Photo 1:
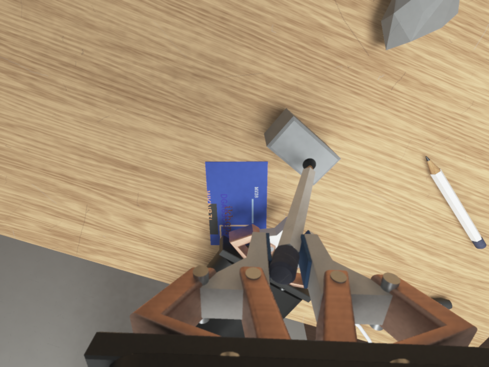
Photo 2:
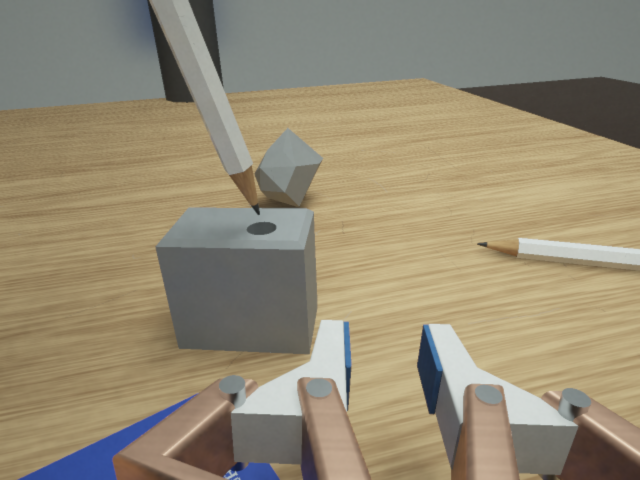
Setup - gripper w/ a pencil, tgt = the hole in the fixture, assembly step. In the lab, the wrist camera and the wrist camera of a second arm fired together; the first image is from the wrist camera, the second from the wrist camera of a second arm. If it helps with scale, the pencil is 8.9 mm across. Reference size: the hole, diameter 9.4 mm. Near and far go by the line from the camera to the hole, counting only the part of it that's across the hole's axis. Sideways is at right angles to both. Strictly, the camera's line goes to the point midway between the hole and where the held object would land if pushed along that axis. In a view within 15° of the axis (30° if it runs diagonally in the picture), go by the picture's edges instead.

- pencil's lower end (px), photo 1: (310, 165)
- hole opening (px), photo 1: (309, 164)
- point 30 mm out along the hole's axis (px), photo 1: (319, 180)
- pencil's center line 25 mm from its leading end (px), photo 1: (307, 178)
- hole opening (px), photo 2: (261, 228)
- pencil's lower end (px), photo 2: (258, 214)
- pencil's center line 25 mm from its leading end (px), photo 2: (228, 142)
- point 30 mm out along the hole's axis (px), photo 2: (252, 133)
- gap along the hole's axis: 4 mm
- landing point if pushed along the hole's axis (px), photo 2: (260, 227)
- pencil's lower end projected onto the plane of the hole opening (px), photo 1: (309, 163)

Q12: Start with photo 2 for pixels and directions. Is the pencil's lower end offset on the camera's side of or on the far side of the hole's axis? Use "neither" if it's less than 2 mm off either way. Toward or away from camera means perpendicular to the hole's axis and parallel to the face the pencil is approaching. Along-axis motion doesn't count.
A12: neither

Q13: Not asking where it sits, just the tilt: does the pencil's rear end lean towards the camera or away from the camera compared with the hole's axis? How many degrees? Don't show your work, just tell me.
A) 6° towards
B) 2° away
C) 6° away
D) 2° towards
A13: A

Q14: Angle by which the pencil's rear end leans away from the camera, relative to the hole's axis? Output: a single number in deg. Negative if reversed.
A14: -6

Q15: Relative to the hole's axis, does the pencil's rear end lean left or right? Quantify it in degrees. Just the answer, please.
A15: 15° left

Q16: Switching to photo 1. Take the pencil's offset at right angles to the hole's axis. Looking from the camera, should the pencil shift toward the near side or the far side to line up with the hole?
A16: Far side
